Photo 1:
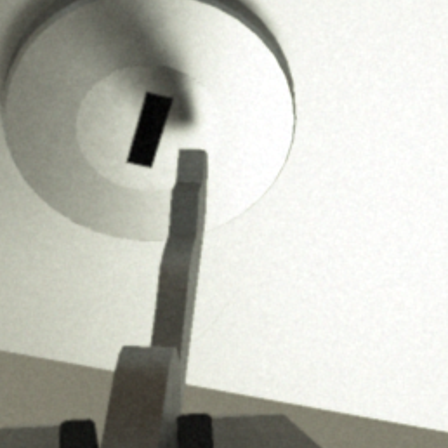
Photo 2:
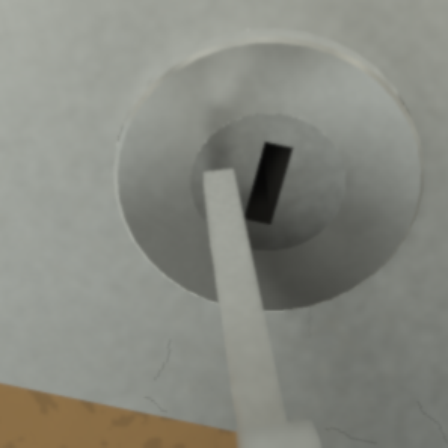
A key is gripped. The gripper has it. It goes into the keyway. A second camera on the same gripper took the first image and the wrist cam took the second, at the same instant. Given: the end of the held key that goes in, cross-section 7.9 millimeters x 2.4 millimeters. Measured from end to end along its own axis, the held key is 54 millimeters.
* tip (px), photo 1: [195, 163]
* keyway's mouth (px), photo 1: [149, 131]
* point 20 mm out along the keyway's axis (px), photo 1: [145, 279]
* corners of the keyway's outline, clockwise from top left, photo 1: [146, 91], [173, 97], [151, 168], [125, 162]
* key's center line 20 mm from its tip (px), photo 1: [174, 307]
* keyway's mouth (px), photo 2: [267, 183]
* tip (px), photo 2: [218, 191]
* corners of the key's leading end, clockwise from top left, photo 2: [203, 180], [231, 177], [233, 201], [205, 204]
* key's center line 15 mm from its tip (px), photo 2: [239, 308]
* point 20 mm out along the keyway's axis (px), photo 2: [283, 330]
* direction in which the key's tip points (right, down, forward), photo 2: [-0.06, -0.35, 0.93]
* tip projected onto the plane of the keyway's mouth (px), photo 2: [218, 172]
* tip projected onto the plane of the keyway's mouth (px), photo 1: [195, 142]
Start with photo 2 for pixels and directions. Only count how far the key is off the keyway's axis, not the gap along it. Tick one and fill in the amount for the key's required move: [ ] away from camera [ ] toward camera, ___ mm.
Away from camera, 1.3 mm
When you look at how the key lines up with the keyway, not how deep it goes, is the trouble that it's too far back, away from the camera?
No
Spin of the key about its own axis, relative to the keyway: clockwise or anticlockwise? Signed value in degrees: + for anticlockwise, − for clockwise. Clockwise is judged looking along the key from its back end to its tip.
18
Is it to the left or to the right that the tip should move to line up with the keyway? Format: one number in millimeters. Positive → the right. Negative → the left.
4.4
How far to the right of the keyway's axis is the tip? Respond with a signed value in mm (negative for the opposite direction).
-4.4
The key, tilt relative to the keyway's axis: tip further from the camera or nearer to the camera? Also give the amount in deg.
nearer, 3°
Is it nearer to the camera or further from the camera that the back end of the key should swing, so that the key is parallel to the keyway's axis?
nearer
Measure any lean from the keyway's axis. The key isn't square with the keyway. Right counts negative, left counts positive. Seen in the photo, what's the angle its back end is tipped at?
-5°
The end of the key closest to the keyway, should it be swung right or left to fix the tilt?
It should be swung right.
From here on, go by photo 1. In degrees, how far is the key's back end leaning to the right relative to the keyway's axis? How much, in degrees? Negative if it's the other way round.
-5
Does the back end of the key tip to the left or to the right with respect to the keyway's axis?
left
